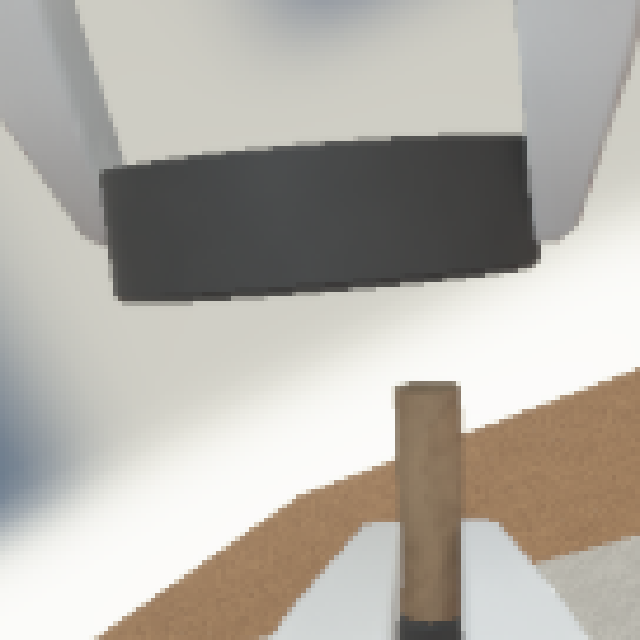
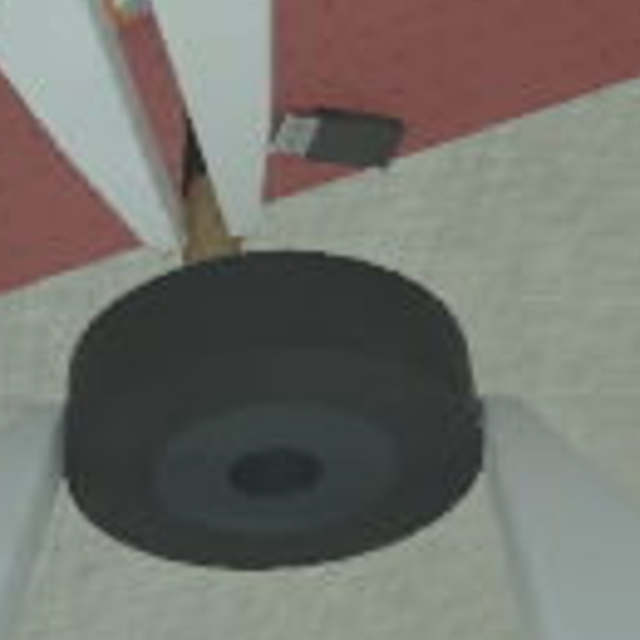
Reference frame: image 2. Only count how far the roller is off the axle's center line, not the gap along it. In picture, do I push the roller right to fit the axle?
No
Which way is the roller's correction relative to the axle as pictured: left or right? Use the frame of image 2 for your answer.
Left
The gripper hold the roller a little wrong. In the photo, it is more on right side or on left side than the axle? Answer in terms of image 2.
Right side
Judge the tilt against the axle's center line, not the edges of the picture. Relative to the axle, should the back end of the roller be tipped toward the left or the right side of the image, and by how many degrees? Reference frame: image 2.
Toward the left side, 4 degrees
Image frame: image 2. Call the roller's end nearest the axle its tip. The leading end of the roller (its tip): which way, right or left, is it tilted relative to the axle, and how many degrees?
Left, 4°
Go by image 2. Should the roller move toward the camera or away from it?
away
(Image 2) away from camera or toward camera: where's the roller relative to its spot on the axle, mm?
toward camera, 9.9 mm
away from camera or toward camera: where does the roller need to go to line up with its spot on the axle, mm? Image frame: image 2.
away from camera, 9.9 mm
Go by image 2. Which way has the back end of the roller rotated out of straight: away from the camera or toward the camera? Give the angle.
Away from the camera, 3°
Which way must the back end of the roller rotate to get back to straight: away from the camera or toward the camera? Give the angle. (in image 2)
Toward the camera, 3°
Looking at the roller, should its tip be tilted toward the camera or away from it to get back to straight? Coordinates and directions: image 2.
away
